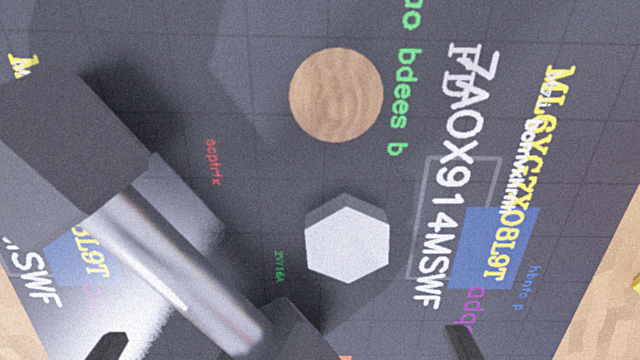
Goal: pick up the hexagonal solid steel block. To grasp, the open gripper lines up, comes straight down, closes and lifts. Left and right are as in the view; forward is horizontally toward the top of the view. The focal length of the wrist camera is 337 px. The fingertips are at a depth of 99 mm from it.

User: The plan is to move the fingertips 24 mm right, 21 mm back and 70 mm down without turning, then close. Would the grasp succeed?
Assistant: Yes.

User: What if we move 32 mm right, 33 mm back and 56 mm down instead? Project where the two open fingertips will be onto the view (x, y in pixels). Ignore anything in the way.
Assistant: (268, 281) and (457, 278)

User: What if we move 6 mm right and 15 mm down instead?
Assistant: (167, 296) and (444, 291)

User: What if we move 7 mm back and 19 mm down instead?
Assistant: (160, 303) and (421, 298)

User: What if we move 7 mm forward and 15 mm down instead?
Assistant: (147, 280) and (430, 275)

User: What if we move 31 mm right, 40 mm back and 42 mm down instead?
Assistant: (265, 314) and (465, 311)
